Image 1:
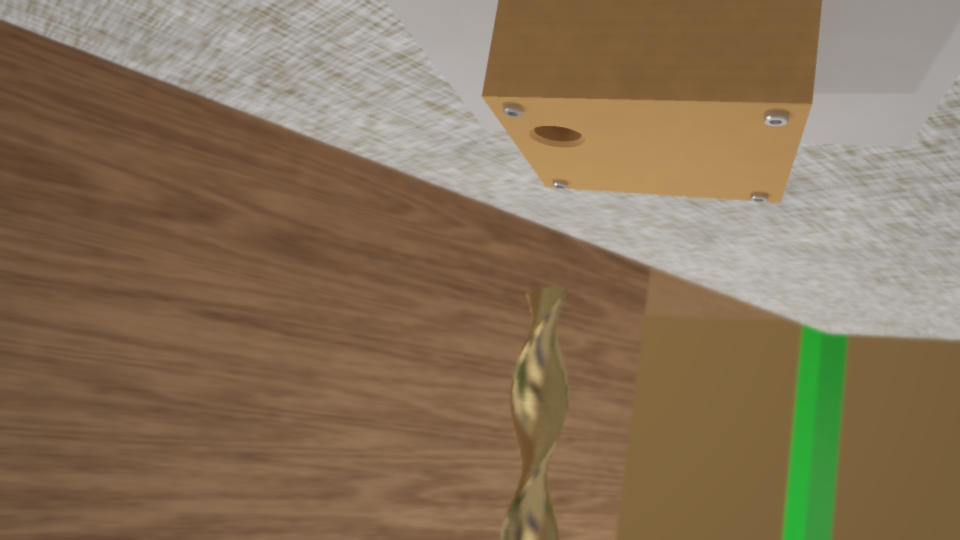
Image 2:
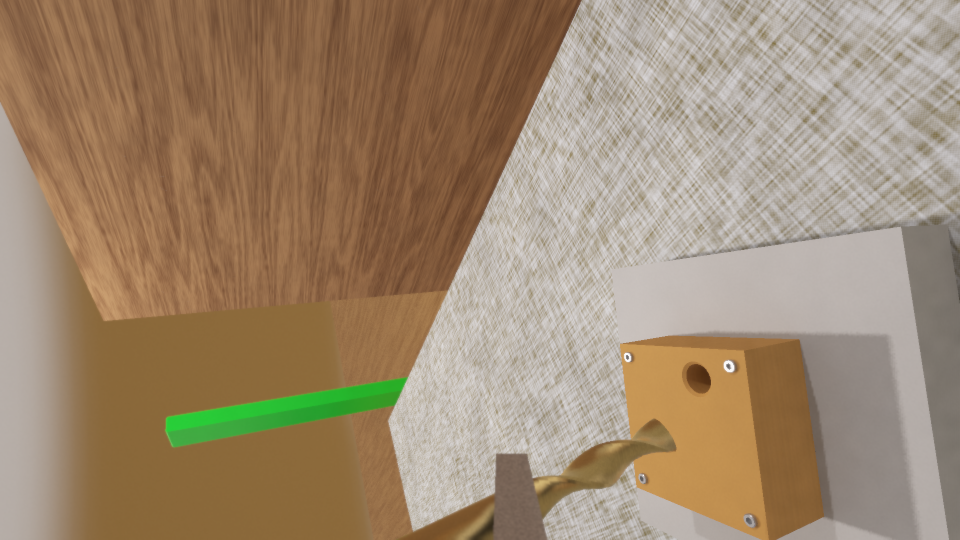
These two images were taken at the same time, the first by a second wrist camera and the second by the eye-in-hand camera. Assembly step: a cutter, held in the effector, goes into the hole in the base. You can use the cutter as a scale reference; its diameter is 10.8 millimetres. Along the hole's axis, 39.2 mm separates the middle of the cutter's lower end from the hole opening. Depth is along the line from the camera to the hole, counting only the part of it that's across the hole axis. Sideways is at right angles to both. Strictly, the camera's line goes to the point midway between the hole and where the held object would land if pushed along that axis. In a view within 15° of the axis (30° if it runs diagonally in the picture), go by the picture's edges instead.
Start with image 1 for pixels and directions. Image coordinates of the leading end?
(546, 292)
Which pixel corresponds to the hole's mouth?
(557, 137)
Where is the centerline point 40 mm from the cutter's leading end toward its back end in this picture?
(531, 512)
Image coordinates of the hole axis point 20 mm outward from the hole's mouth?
(544, 220)
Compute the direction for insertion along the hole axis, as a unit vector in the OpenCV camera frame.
[0.16, -0.97, 0.16]
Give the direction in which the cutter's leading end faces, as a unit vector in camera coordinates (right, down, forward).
[0.09, -0.96, 0.27]
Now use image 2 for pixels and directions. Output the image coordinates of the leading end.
(663, 434)
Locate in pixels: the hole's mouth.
(696, 379)
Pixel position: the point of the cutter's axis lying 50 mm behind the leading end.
(532, 501)
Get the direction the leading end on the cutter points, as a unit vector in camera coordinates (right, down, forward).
[0.84, -0.16, 0.51]
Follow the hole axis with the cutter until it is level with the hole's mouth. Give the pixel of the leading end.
(749, 410)
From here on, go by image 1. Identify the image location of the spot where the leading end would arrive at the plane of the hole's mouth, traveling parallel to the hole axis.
(575, 99)
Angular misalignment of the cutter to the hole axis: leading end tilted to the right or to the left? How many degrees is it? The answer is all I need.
Left, 5°
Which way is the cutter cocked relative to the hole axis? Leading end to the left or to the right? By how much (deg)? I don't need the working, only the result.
Left, 5°
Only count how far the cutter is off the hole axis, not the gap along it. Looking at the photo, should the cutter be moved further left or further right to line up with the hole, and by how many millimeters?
Further left, 2.7 mm
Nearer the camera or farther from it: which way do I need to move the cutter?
Farther from it.
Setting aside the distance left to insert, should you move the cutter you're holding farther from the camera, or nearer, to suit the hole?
Farther
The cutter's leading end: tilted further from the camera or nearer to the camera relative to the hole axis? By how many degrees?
Further, 6°
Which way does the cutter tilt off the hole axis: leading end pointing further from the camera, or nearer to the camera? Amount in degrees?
Further, 6°
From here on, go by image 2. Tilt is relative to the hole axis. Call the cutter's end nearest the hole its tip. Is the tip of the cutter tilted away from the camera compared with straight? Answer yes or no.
yes
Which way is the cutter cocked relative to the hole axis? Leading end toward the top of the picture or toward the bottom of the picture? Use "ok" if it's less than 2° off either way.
Up
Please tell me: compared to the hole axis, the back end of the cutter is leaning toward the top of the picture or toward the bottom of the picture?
Down
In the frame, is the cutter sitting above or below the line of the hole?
Below
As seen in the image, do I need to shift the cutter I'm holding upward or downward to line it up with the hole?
upward
